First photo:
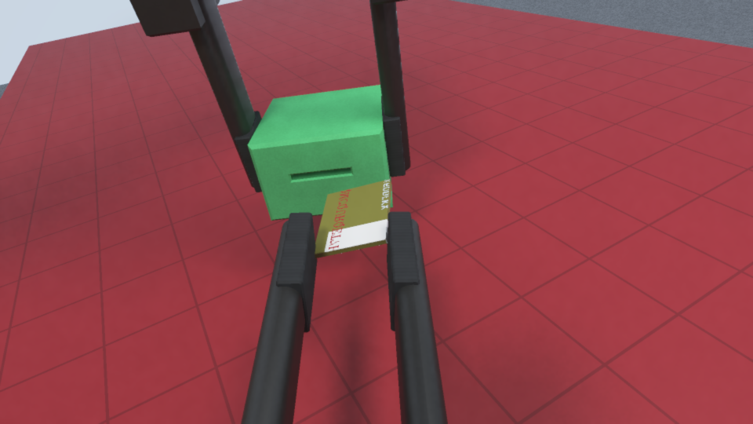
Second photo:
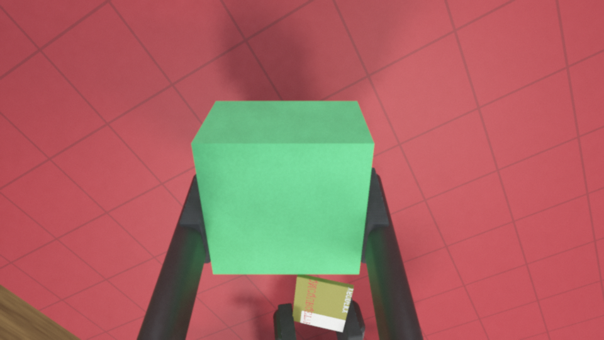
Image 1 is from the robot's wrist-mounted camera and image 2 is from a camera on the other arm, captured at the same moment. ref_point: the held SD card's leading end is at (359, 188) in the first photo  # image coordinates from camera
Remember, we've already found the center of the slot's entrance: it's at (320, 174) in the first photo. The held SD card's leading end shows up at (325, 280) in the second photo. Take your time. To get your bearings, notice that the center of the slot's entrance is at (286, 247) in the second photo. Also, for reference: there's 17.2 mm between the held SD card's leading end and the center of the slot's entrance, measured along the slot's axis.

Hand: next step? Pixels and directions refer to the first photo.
Tilt the held SD card's tail end 3° right and 5° to the near side, pivoting on its leading end. Turn it 11° clockwise, as seen from its tail end. Shift the held SD card 15.1 mm left and 6.1 mm to the far side. Then guide it straight in.

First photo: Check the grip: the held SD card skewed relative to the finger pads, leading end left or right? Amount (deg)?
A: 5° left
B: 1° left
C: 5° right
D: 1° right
C

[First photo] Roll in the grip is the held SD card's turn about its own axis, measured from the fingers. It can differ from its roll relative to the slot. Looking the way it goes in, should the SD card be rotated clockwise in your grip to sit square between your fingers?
Yes
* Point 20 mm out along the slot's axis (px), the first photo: (315, 201)
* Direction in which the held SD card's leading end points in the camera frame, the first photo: [0.07, -0.62, 0.78]
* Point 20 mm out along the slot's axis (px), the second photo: (287, 282)
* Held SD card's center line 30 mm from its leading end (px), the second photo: (317, 321)
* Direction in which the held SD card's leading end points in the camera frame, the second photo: [0.08, -0.82, -0.57]
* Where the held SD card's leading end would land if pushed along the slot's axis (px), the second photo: (326, 249)
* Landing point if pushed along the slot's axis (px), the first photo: (360, 166)

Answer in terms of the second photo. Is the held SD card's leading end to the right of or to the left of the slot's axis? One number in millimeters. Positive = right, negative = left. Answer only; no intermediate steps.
16.2

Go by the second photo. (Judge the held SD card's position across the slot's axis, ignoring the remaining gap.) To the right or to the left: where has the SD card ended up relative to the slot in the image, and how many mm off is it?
To the right, 16.2 mm
